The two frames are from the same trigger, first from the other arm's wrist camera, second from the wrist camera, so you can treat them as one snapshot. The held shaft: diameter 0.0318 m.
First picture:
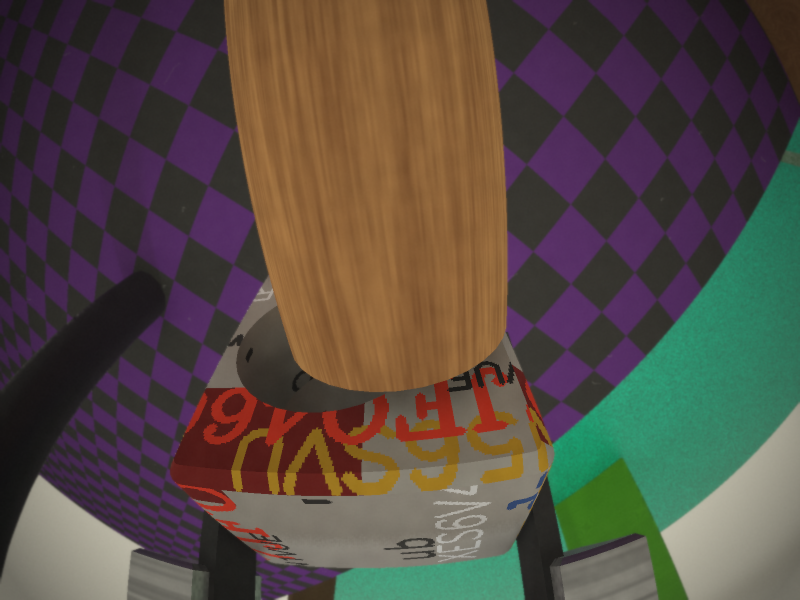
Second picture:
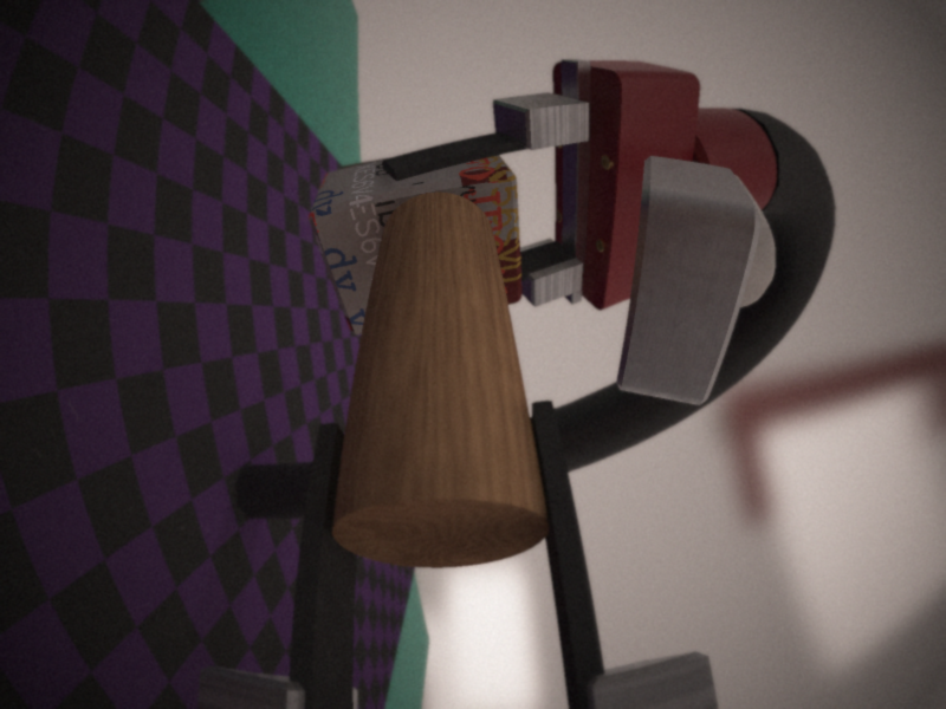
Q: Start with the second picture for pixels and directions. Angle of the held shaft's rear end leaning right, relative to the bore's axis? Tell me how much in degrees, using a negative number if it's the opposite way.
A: -6.4

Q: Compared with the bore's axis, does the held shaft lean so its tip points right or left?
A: Right

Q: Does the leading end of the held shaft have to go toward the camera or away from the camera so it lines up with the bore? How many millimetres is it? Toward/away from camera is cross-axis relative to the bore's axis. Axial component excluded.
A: 10.5 mm away

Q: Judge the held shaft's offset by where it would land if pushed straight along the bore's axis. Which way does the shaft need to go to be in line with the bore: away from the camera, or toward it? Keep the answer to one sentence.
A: It needs to go away from the camera.

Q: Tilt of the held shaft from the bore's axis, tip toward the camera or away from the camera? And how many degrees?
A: 0.4° toward

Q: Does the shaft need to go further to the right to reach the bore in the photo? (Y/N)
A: N

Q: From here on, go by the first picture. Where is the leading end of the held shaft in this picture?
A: [396, 320]

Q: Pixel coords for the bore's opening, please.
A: [332, 333]

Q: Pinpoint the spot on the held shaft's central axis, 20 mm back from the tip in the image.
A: [377, 182]

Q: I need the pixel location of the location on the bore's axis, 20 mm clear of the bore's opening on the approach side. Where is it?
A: [302, 212]

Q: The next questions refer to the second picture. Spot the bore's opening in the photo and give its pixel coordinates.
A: [435, 269]

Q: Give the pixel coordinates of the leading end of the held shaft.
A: [437, 243]

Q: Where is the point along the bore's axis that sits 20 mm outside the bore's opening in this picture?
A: [443, 309]

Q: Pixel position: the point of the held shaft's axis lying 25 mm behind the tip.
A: [437, 296]

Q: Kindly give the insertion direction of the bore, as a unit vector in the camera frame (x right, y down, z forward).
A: [-0.17, -0.69, 0.70]

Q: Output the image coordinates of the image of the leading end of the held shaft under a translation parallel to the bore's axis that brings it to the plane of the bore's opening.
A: [437, 238]

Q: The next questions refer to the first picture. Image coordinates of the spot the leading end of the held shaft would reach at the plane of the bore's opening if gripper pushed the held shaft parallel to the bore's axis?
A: [398, 334]

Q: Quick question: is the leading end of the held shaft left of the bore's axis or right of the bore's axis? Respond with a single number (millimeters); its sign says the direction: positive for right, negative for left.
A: 10.0

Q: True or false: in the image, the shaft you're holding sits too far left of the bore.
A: False

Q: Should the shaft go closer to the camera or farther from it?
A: Farther

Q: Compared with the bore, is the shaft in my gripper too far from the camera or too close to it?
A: It's too close to the camera.
